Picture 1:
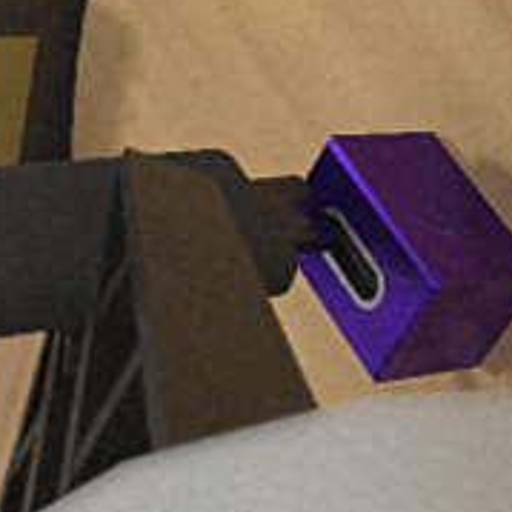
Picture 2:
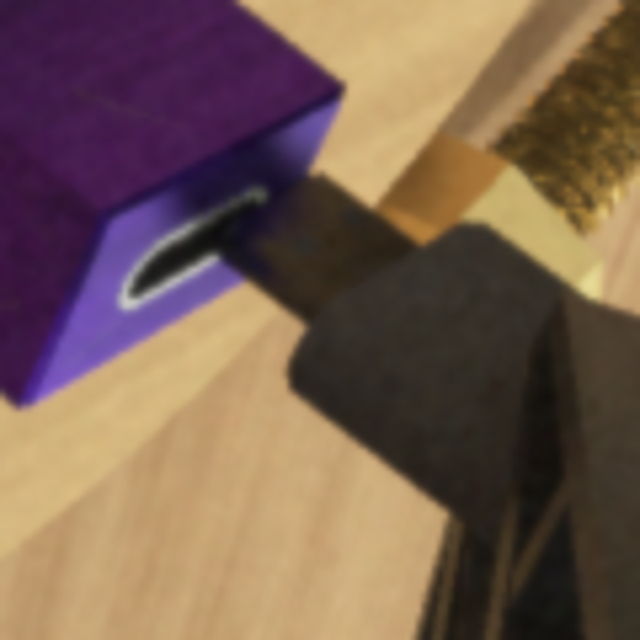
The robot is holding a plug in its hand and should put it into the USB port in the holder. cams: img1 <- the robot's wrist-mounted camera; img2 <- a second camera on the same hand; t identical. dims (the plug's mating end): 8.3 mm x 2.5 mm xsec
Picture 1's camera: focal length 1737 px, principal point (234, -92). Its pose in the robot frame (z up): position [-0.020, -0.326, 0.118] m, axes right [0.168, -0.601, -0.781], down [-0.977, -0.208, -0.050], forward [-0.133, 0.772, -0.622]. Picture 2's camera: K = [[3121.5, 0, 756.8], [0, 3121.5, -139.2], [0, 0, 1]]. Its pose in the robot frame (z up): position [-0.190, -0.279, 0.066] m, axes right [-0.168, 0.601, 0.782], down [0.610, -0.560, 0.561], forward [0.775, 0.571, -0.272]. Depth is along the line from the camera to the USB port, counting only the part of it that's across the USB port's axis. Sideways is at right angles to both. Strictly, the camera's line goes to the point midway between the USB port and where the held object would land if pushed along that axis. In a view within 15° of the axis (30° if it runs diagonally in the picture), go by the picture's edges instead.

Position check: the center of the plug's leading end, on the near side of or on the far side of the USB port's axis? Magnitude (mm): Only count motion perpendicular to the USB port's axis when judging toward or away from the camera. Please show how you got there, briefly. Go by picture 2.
Picture 2: leading end at (267, 211), USB port at (193, 247)
Picture 1: leading end at (316, 212), USB port at (348, 257)
Let g be the gap along the axis, d the offset away from picture 2's camera, and s the offset downward in picture 2
s ≈ -3.3 mm
In picture 2 it looks 1.5 mm out along the axis: 0.94 g + 0.34 d = 1.5
In picture 1 it looks -4.1 mm across the axis (down is positive): -1.0 d = -4.1
Solving: g = 0.1 mm, d = 4.1 mm
Answer: 4.1 mm to the far side
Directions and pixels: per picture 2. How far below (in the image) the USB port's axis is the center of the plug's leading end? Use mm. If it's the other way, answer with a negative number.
-3.3
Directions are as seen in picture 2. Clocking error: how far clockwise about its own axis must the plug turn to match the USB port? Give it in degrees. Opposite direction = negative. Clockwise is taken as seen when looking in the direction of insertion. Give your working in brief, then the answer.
Across its leading end, its midline runs from (258, 231) to (275, 190)
Matched to the USB port, that would run from (258, 231) to (275, 190)
So it's rolled about 0°
Answer: 0
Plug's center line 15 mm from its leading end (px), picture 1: (174, 228)
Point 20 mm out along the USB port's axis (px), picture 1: (157, 277)
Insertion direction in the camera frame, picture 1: [0.78, 0.05, 0.62]
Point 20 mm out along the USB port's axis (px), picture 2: (533, 522)
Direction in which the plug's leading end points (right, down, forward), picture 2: [-0.80, -0.53, 0.29]
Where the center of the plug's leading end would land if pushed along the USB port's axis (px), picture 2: (263, 208)
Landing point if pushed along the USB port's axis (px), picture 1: (317, 212)
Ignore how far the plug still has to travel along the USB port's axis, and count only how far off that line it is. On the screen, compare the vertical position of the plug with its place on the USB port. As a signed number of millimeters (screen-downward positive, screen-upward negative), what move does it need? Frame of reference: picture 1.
+4.0 mm
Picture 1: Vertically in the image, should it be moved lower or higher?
Lower
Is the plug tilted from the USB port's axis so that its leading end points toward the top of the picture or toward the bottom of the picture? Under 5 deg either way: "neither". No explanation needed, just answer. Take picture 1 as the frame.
neither
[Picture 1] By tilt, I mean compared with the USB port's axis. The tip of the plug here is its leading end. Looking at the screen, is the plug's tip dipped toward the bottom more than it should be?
No
